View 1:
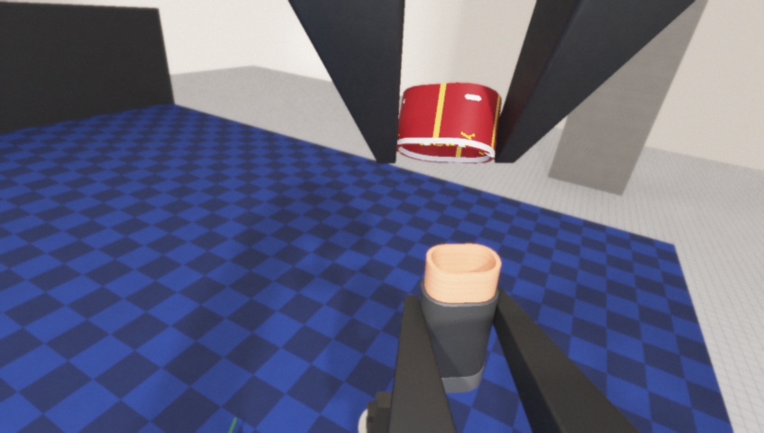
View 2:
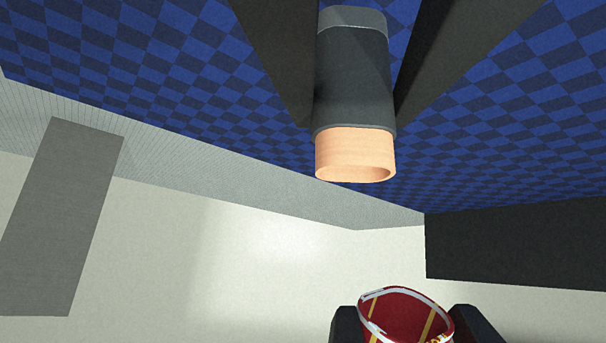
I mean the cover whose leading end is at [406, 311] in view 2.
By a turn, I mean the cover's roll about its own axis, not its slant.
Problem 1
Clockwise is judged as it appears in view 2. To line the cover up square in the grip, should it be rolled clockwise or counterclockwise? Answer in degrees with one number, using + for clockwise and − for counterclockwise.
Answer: 29
